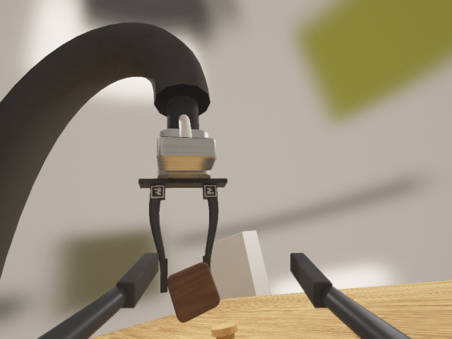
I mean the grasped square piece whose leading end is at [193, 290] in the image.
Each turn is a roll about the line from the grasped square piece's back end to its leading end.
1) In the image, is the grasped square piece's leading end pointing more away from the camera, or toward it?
Toward
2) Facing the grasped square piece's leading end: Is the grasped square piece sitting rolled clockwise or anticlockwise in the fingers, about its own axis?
Anticlockwise
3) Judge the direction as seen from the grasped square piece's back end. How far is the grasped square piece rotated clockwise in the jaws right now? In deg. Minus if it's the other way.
18
